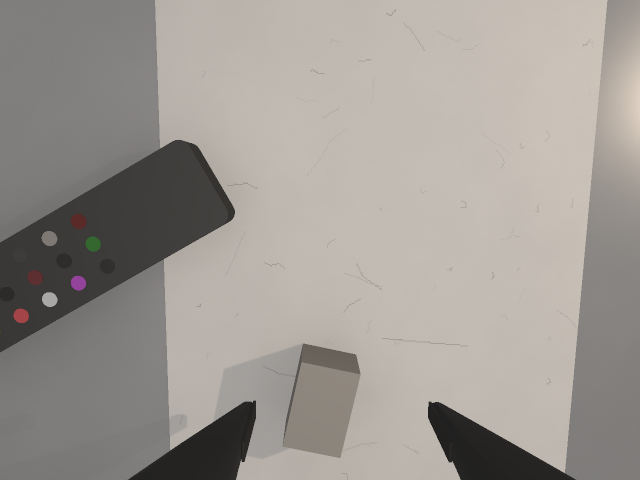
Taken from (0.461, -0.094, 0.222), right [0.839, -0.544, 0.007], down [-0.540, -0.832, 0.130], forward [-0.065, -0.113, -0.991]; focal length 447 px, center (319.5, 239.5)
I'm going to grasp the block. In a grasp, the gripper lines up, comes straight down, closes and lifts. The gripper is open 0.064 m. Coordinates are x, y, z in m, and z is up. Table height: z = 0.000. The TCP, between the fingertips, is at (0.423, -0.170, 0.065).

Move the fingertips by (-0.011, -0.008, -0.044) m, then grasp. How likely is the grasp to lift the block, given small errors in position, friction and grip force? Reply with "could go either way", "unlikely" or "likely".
likely
